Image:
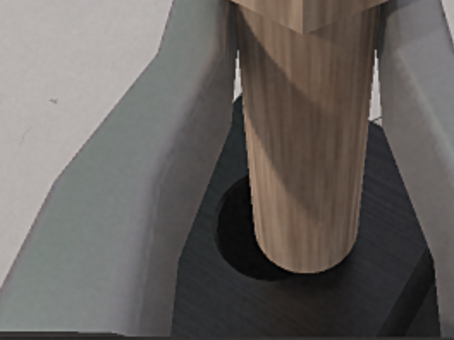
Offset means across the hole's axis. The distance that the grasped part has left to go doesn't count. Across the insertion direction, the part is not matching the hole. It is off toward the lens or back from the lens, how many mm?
Toward the lens, 3 mm.
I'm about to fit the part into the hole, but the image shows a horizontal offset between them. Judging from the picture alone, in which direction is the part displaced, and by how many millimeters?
Right, 6 mm.
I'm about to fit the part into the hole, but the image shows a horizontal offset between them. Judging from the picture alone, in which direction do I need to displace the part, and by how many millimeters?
Left, 6 mm.
